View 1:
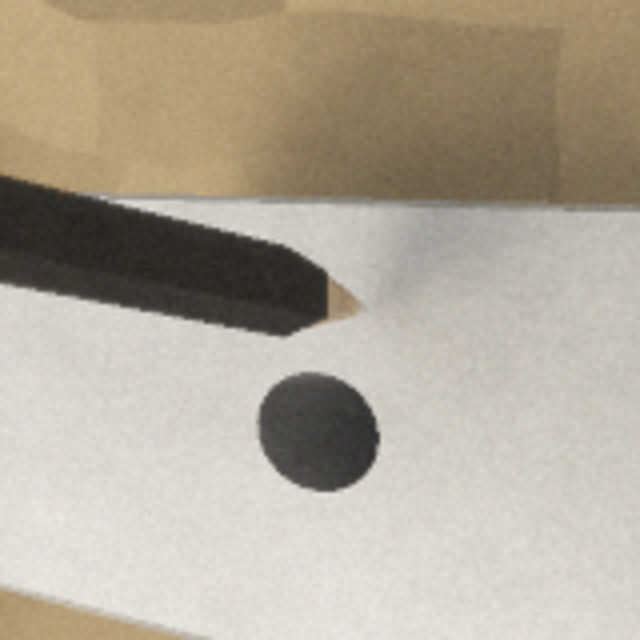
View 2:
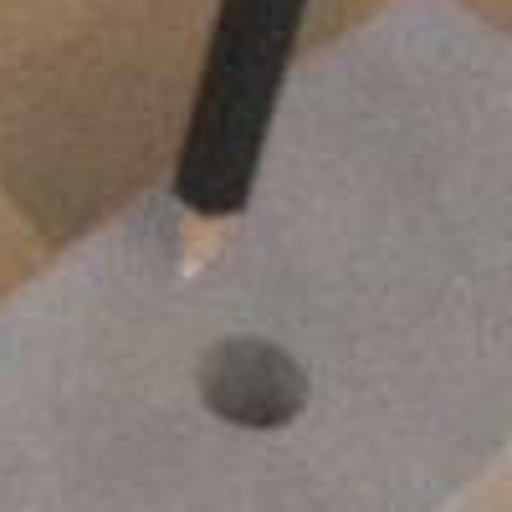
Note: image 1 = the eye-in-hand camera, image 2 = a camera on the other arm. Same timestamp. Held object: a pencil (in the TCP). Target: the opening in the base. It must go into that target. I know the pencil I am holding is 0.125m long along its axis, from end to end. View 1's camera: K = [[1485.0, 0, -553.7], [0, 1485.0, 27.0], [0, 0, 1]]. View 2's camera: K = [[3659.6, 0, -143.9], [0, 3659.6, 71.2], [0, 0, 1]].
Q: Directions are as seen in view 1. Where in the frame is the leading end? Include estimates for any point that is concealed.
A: (364, 309)

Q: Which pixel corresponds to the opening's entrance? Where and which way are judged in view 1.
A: (316, 431)

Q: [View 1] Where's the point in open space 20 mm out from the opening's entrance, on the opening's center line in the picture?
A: (206, 416)

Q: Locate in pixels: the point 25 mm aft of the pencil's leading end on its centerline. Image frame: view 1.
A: (215, 276)

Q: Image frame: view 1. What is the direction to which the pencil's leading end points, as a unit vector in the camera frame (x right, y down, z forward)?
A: [0.83, 0.21, 0.52]

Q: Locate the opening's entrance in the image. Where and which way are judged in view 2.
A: (250, 381)

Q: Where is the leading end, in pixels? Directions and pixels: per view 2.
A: (185, 277)

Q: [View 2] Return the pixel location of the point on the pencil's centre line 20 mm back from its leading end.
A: (223, 142)

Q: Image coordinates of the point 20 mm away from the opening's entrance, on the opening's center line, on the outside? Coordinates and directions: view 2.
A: (296, 244)

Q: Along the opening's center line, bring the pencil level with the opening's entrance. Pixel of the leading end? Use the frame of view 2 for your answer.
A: (183, 284)

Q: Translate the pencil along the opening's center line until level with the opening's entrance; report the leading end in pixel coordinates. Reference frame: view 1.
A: (369, 310)

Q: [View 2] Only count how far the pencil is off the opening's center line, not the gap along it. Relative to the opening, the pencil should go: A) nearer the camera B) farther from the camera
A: A

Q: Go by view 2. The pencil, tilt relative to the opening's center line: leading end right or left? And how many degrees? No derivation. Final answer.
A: 1 degree right

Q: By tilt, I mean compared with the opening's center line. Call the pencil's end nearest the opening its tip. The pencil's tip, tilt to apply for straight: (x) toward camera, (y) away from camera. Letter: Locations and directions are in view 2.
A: x

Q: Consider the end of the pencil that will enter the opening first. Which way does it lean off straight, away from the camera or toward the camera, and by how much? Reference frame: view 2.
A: Away from the camera, 2°
